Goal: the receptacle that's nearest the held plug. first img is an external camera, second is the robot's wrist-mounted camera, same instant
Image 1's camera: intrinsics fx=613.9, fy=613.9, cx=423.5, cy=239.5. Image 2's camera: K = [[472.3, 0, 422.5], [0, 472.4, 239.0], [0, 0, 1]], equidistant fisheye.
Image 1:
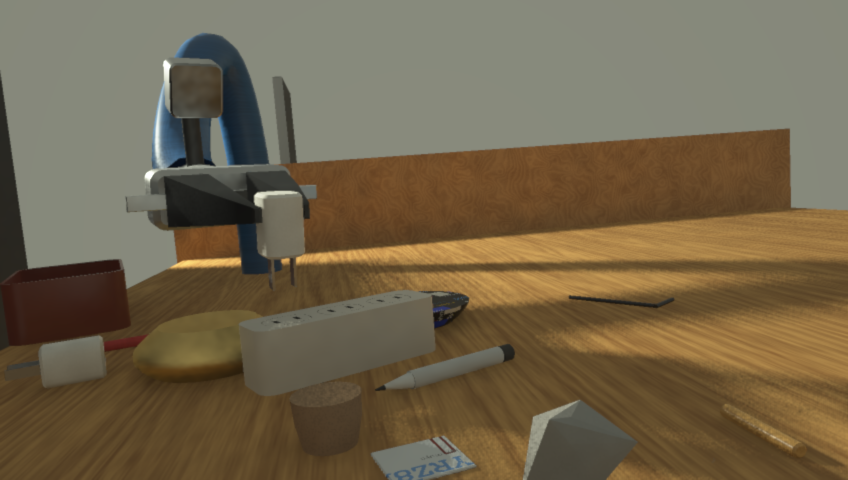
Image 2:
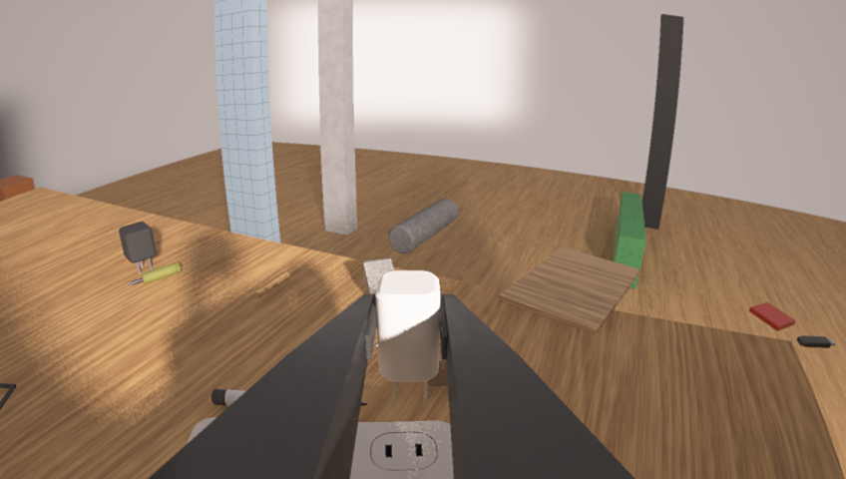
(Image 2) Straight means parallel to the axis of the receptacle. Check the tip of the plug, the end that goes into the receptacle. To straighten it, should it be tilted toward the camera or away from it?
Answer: Away from it

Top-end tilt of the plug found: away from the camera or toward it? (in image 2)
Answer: The top end is tilted 5° away from the camera.

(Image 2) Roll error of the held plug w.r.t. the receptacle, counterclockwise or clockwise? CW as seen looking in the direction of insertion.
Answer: Clockwise

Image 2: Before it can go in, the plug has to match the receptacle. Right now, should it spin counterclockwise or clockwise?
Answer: counterclockwise

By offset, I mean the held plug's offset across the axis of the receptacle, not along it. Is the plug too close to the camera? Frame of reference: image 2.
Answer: No.

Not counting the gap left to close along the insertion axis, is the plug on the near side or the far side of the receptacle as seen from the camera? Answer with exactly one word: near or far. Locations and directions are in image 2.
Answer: far
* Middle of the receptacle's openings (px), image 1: (286, 320)
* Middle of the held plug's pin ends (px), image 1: (283, 287)
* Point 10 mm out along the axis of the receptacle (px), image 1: (284, 303)
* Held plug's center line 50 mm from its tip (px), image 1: (278, 200)
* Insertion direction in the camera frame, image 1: [0.07, 0.99, 0.10]
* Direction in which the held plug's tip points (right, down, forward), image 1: [0.02, 0.99, 0.17]
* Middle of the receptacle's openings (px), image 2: (403, 450)
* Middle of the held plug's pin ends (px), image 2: (409, 403)
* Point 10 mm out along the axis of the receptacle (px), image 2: (403, 434)
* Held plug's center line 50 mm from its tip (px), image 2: (408, 292)
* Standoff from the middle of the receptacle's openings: 20.4 mm
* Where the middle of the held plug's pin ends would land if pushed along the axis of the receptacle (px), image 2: (410, 437)
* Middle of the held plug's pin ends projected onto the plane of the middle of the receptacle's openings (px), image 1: (286, 322)

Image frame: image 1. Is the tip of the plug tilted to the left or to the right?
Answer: The tip is tilted to the left.
